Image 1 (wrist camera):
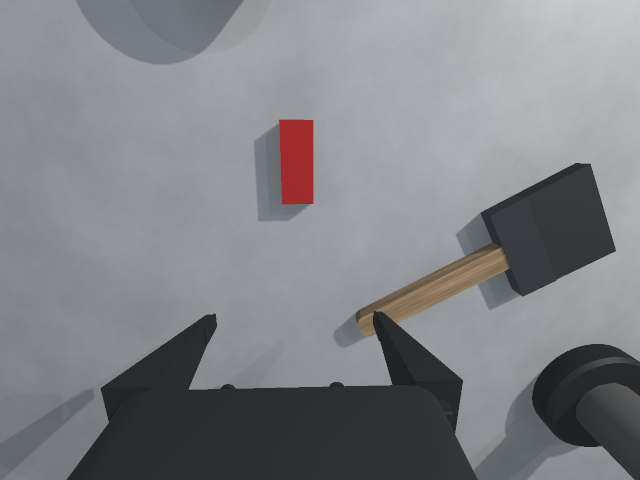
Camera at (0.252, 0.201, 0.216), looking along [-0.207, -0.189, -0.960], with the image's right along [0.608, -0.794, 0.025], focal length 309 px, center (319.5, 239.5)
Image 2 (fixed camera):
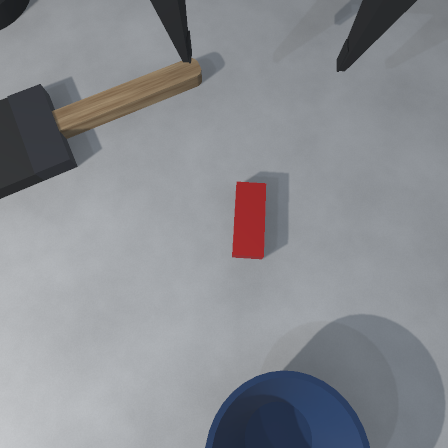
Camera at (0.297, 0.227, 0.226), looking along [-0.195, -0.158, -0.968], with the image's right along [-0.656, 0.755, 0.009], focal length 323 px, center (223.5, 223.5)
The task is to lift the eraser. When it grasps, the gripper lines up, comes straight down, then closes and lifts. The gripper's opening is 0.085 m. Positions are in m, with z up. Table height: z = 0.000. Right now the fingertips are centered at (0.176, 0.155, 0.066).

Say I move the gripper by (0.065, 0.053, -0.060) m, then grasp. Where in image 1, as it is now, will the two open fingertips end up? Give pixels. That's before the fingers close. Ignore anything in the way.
(228, 158) and (358, 157)

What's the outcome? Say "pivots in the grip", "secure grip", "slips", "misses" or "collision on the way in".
secure grip

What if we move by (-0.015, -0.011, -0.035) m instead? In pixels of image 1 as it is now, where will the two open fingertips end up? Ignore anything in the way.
(233, 317) and (360, 315)

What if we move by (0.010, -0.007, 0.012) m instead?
(232, 325) and (401, 322)

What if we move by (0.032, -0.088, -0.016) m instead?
(372, 344) and (506, 342)

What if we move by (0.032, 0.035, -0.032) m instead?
(211, 222) and (352, 221)

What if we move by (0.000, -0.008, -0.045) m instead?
(245, 291) and (369, 289)

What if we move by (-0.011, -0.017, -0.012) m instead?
(237, 337) and (378, 334)

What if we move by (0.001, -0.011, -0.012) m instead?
(239, 317) and (384, 314)
